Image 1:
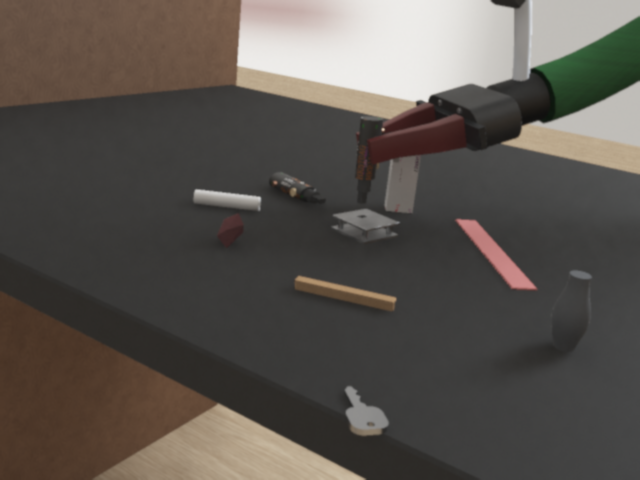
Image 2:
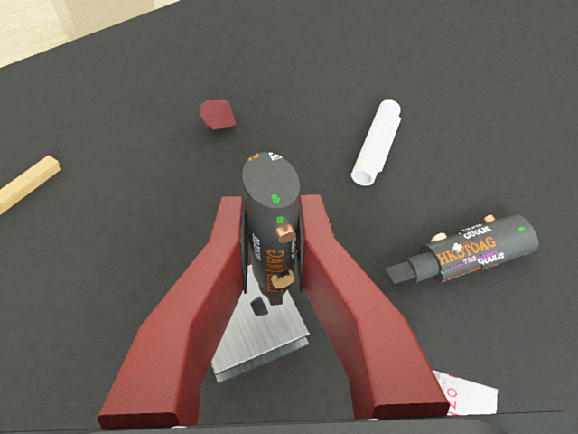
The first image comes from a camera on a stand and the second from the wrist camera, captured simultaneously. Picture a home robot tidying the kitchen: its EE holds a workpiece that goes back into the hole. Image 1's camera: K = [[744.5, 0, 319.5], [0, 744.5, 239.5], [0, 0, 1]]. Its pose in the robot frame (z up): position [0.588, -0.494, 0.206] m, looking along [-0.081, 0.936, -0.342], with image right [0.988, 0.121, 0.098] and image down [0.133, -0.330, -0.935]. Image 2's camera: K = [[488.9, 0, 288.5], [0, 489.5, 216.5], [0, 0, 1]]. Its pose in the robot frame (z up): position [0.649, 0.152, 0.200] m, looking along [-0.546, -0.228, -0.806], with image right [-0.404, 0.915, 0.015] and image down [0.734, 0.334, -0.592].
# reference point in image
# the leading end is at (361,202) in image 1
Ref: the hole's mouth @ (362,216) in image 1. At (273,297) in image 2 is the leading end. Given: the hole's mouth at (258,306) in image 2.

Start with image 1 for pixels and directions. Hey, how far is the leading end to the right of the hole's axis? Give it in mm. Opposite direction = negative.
-2
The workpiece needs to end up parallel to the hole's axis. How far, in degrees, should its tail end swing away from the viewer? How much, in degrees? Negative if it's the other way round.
0
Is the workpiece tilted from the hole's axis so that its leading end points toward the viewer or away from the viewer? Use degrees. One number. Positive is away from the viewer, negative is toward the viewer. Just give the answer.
0
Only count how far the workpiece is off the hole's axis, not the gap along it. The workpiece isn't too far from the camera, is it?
Yes, it is.
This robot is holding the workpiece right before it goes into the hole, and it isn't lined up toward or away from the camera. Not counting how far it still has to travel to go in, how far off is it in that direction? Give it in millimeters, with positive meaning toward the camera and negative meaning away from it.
-6 mm
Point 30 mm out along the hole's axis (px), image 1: (366,182)
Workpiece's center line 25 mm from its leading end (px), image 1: (365,174)
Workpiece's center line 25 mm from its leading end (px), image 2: (272,265)
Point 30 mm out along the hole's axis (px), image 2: (255,270)
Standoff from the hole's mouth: 10 mm
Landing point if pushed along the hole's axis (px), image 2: (273,308)
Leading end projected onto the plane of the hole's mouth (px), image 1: (360,214)
